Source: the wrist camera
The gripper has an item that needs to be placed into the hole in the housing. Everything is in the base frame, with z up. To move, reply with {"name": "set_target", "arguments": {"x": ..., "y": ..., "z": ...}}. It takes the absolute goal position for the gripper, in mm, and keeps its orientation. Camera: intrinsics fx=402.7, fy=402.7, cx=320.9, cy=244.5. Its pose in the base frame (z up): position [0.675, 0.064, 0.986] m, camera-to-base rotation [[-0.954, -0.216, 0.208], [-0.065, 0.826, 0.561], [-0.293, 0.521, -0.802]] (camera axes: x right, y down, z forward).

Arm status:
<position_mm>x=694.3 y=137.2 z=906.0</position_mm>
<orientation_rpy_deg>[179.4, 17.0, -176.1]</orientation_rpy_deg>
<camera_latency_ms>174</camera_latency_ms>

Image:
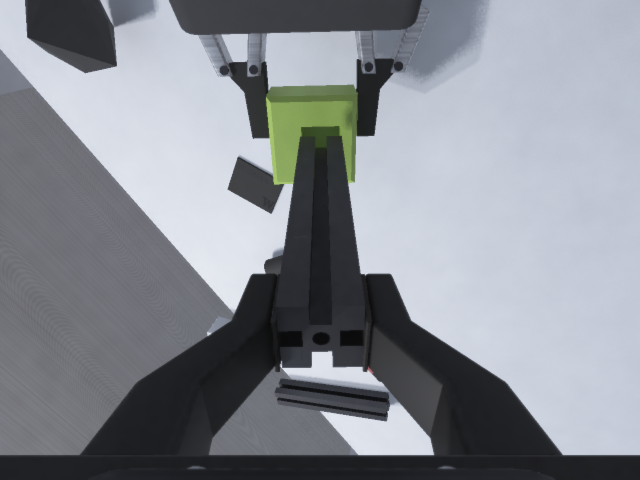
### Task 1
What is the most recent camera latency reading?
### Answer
174 ms

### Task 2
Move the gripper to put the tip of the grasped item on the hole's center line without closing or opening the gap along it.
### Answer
{"name": "set_target", "arguments": {"x": 694.3, "y": 137.3, "z": 906.0}}
